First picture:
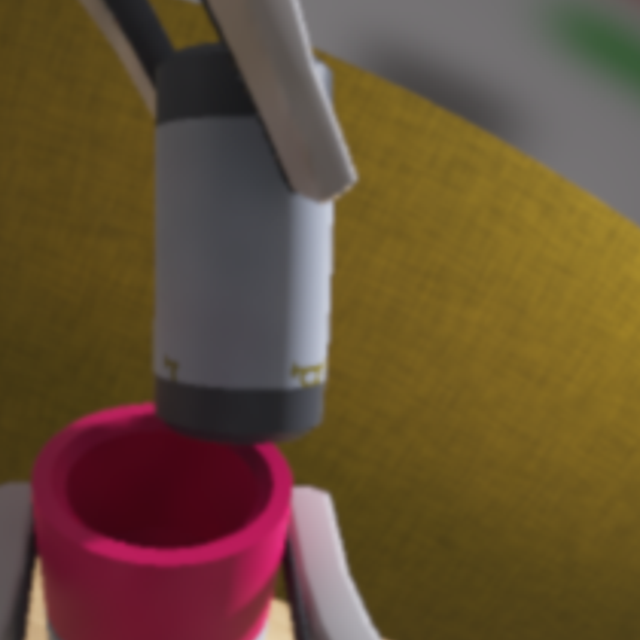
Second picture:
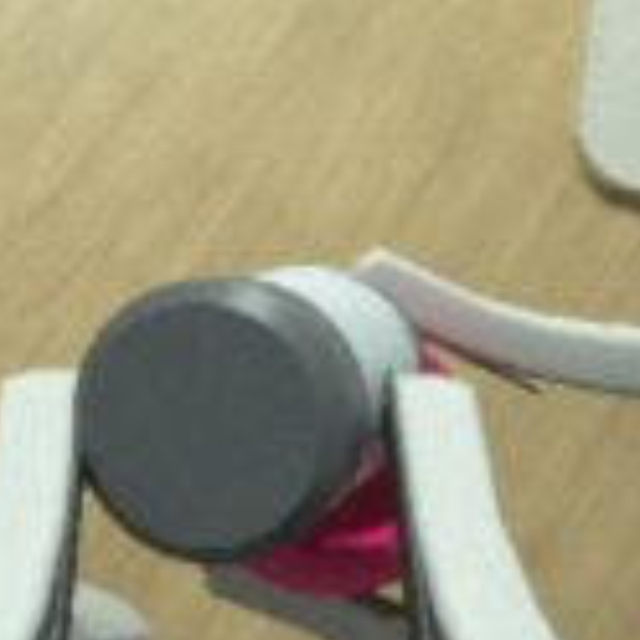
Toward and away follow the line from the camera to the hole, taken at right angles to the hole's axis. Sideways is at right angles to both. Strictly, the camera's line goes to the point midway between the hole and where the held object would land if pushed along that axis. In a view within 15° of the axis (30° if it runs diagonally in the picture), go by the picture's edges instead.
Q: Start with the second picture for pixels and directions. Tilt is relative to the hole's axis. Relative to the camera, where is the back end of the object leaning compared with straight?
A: Toward the camera
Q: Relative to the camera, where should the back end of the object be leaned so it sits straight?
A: Away from the camera
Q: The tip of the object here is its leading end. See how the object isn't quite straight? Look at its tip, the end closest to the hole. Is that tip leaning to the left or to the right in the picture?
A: Right
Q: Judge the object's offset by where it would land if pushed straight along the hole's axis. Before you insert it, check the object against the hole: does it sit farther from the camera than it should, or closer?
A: Closer
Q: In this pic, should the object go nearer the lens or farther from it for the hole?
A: Farther
